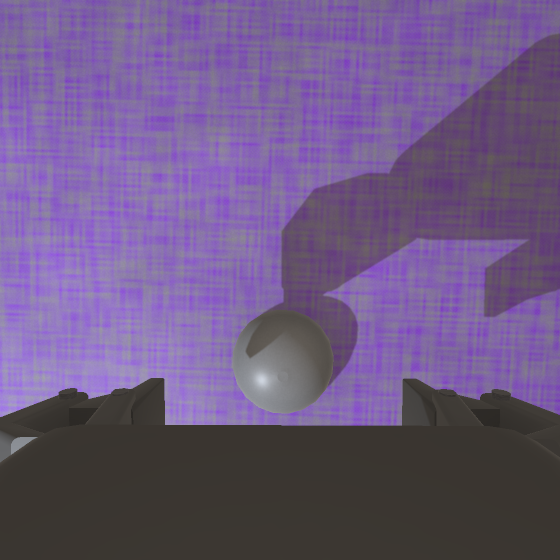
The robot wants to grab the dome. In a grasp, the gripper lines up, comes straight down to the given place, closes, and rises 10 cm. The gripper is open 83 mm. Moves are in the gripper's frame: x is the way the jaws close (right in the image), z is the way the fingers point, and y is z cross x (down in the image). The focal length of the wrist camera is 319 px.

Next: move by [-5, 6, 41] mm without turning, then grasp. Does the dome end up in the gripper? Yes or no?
Yes
